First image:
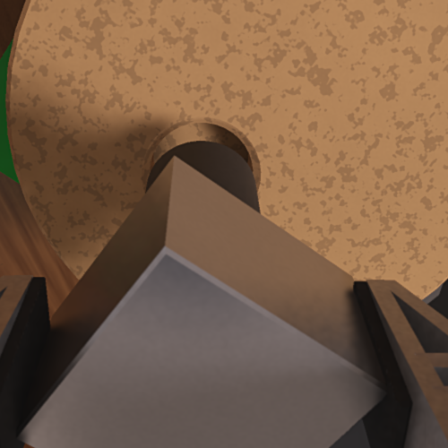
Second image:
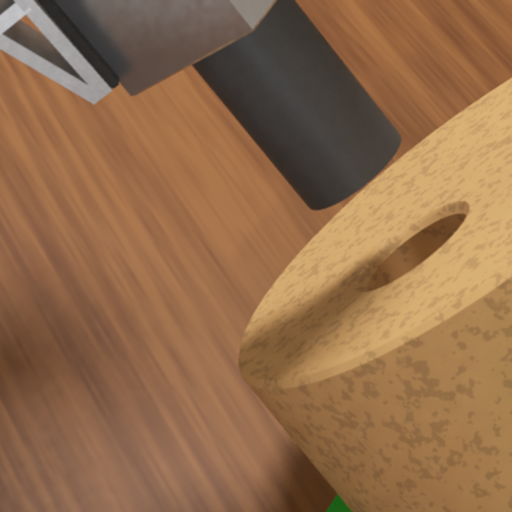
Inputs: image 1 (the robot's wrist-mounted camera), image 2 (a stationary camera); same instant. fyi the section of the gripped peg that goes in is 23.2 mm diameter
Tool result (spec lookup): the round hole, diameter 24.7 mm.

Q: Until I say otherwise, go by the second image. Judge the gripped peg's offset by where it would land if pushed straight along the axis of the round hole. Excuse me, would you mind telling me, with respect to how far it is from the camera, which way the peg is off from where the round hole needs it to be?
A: Too far from the camera
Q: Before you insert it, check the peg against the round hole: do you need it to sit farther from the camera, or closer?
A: Closer
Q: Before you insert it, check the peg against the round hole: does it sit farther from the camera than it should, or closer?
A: Farther
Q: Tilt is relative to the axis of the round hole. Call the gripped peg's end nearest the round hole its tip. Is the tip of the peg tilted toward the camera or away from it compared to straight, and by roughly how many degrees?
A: Away from the camera, 5°
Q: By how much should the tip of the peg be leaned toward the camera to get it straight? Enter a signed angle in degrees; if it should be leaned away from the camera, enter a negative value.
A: 5°
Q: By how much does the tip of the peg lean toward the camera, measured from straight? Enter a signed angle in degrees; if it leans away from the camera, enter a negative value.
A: -5°
